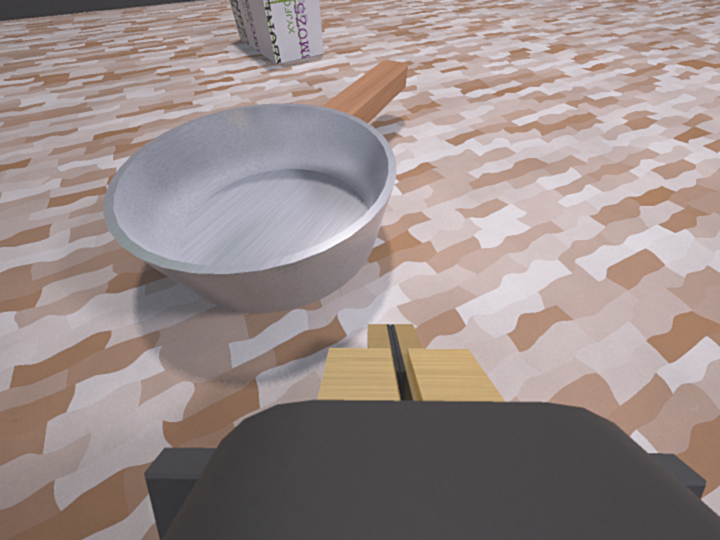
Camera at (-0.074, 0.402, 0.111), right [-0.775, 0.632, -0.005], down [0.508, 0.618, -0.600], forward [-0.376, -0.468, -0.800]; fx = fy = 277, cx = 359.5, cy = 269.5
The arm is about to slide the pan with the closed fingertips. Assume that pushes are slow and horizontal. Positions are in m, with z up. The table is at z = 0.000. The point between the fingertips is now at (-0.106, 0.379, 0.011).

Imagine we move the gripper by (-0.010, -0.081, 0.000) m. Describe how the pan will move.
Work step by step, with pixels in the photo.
The push goes from (389, 347) to (298, 218).
In the photo, it goes mostly up.
The center of mass is at (283, 198). Projected to the push's height, it's at (284, 202).
The push's line passes through the center of mass.
Pushing up, through the center of mass, slides it with almost no turn.
Answer: It slides along with almost no turn.

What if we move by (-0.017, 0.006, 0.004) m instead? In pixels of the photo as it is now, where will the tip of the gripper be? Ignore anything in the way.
(435, 327)
